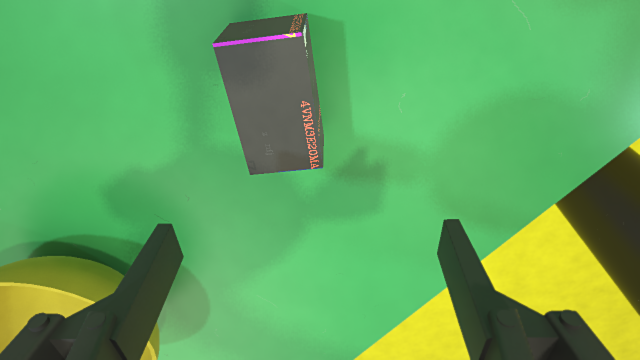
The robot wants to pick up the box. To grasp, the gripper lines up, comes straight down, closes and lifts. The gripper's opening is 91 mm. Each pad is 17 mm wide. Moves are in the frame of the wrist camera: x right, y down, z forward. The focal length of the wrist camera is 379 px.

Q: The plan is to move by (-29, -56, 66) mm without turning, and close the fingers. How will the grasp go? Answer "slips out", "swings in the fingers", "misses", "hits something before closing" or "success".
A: success
